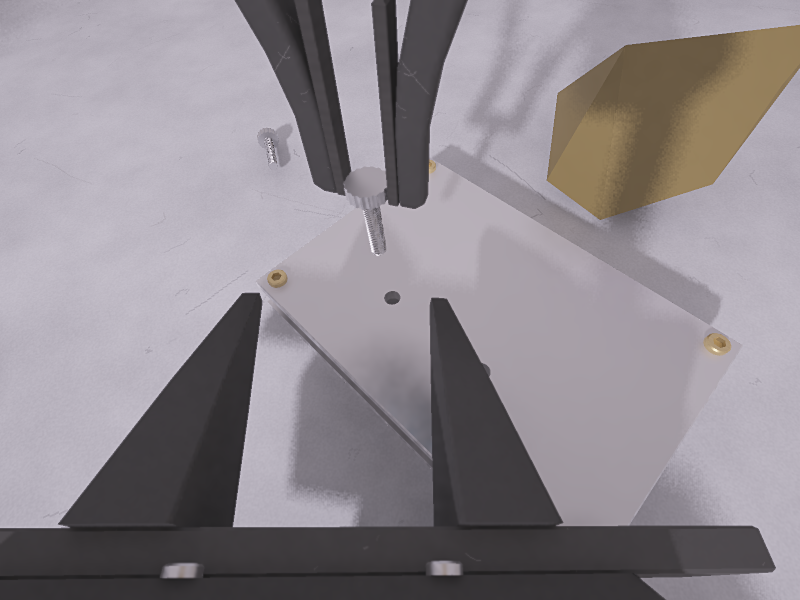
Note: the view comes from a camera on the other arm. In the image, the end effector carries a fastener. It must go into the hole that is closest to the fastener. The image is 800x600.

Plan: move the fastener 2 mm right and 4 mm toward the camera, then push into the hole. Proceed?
Not yet. That move goes the wrong way. Move the fastener 2 mm right and 4 mm away from the camera. Then guide it straight in.
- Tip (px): (378, 249)
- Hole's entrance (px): (392, 297)
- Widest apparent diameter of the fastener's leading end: 16 px
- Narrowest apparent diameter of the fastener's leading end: 12 px
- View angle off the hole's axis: 32.5°
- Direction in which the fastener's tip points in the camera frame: [0.07, 0.55, 0.83]
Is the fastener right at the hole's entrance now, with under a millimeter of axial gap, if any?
No
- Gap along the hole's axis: 29 mm
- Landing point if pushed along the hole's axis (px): (387, 308)
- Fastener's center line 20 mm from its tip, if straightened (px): (369, 189)
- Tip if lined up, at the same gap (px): (384, 237)
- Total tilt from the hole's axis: 1.9°
